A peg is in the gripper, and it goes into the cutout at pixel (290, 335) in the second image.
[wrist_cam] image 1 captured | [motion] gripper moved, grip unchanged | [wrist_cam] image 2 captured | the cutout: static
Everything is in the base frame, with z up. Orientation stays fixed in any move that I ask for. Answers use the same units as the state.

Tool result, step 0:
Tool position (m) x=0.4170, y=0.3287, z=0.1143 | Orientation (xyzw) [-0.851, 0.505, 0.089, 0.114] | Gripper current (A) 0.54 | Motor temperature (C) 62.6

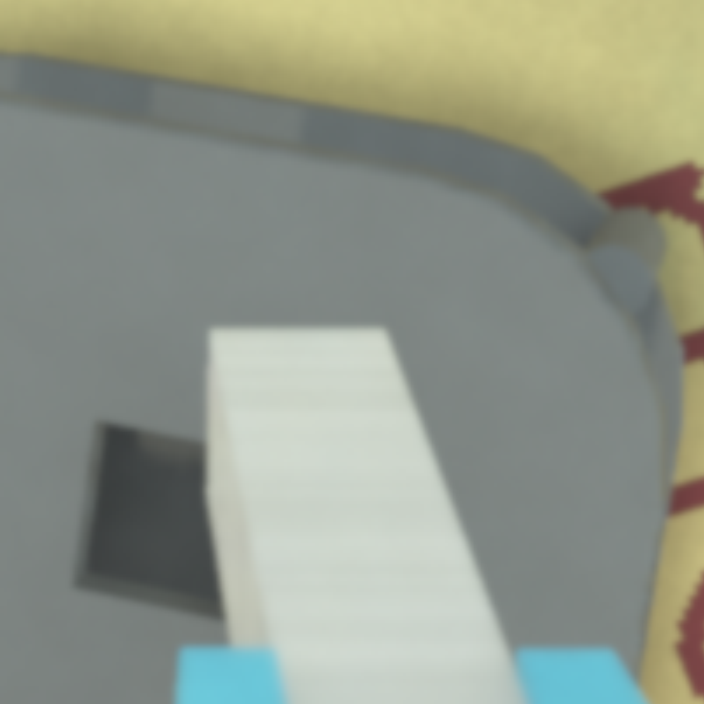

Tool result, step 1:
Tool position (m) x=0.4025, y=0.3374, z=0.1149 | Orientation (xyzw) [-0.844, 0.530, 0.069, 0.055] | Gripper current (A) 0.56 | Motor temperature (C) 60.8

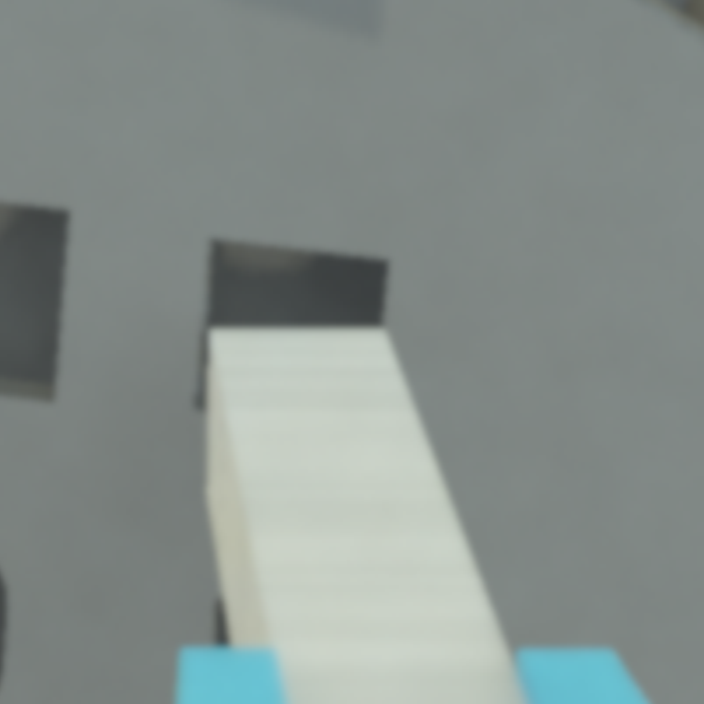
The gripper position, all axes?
x=0.4025, y=0.3374, z=0.1149

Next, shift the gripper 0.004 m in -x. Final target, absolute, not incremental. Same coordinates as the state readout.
x=0.3985, y=0.3374, z=0.1149

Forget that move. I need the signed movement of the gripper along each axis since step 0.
x=-0.0145, y=0.0087, z=0.0006
